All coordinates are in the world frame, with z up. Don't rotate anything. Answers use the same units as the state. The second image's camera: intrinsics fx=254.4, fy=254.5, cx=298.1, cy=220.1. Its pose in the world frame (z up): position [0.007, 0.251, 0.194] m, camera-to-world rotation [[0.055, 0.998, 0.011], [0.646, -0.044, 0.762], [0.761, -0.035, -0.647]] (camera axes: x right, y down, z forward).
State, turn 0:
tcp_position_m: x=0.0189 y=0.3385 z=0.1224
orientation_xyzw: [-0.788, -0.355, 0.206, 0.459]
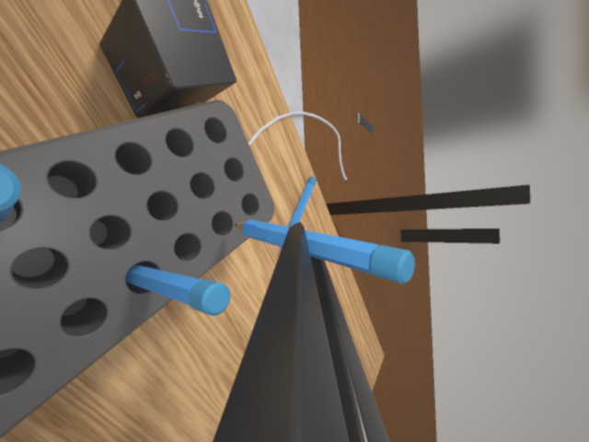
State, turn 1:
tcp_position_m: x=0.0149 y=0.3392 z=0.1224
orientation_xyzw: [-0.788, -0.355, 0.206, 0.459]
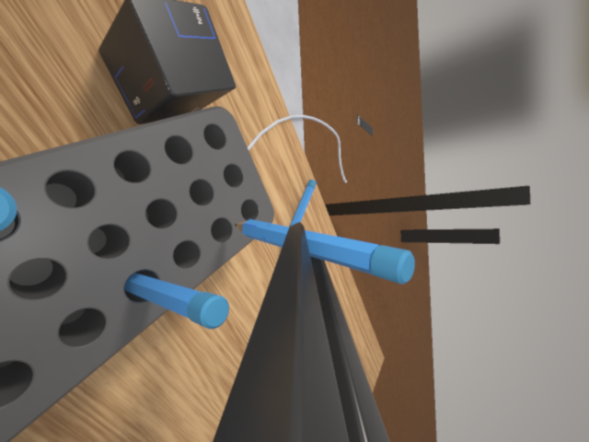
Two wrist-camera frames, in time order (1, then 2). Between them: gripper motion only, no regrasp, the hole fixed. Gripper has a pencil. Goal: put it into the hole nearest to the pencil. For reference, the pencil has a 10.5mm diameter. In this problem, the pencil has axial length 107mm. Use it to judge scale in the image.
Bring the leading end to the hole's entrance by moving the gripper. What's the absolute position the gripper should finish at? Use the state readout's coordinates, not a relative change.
x=0.0178 y=0.3363 z=0.1129

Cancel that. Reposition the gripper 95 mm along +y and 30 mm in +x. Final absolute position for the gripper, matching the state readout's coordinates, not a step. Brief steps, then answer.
Now at x=0.0149 y=0.3392 z=0.1224
Move by x=0.0300 y=0.0950 z=0.0000
x: 0.0149 + 0.0300 = 0.0449
y: 0.3392 + 0.0950 = 0.4342
z: 0.1224 + 0.0000 = 0.1224
Answer: x=0.0449 y=0.4342 z=0.1224

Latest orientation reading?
[-0.788, -0.355, 0.206, 0.459]
